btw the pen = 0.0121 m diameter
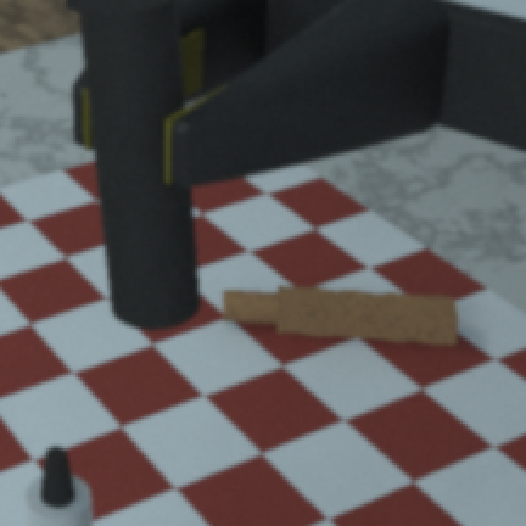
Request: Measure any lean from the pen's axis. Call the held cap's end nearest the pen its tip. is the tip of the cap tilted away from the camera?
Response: no
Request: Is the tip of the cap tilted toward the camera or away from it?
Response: toward
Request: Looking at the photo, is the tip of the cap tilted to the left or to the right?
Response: To the right.
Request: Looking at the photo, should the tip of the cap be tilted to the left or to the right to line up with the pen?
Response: To the left.
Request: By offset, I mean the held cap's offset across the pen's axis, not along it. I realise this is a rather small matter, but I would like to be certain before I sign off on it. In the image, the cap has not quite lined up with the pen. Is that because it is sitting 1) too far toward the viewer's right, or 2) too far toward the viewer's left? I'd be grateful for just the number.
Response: 1
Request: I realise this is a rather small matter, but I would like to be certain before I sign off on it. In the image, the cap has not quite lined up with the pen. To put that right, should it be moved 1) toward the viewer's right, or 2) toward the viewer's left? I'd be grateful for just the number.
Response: 2
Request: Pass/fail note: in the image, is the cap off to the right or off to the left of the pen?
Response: Off to the right
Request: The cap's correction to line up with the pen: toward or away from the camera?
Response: Toward
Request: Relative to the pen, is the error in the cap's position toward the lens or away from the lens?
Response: Away from the lens
